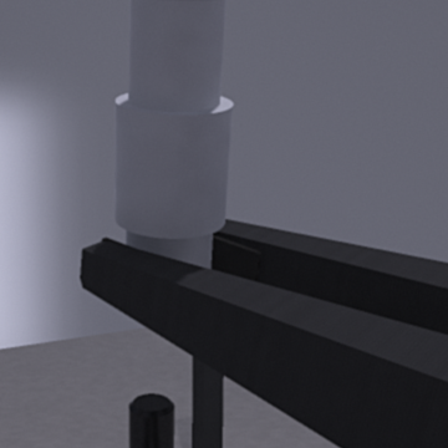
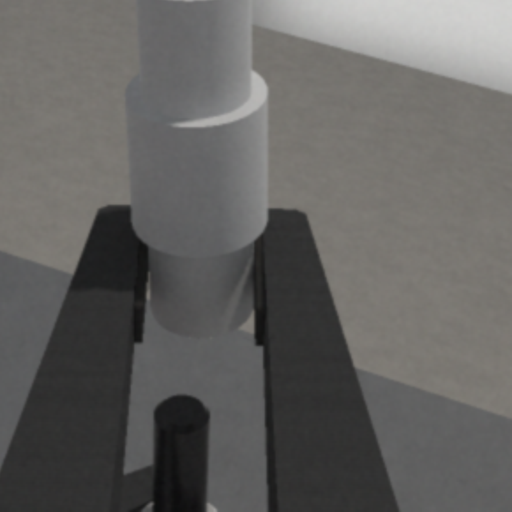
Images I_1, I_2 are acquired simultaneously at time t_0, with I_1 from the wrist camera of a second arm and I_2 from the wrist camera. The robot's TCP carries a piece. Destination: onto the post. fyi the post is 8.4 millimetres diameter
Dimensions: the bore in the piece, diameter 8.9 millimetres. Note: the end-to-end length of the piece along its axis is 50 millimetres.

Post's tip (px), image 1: (151, 402)
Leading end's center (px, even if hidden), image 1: (166, 300)
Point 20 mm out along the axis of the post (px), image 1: (151, 298)
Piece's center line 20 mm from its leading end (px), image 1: (170, 189)
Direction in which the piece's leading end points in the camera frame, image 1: [-0.03, 0.90, 0.44]
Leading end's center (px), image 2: (202, 305)
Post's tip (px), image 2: (181, 409)
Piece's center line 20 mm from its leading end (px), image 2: (198, 184)
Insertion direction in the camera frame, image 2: [-0.03, 0.94, 0.35]
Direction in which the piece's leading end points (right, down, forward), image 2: [0.01, 0.91, 0.41]
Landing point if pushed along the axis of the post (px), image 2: (199, 416)
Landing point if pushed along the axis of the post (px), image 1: (166, 398)
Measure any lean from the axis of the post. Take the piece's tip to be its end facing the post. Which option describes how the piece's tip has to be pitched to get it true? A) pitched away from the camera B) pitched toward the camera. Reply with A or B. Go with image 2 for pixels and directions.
B
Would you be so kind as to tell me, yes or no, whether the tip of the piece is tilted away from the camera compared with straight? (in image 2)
Yes
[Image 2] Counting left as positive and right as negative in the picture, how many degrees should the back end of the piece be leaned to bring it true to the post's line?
-3°
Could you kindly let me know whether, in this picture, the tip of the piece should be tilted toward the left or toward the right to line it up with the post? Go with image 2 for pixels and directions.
The tip should be tilted toward the left.
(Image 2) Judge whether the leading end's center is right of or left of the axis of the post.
Right
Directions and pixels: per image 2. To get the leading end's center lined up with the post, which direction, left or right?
Left
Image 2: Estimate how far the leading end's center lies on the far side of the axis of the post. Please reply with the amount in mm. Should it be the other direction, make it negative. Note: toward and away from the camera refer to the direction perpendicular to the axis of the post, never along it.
-1.5
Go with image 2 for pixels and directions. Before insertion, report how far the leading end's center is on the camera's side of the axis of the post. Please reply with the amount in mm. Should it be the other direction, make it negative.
+1.5
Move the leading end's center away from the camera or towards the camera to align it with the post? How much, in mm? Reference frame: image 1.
1.3 mm towards
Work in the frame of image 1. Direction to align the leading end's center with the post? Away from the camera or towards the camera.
Towards
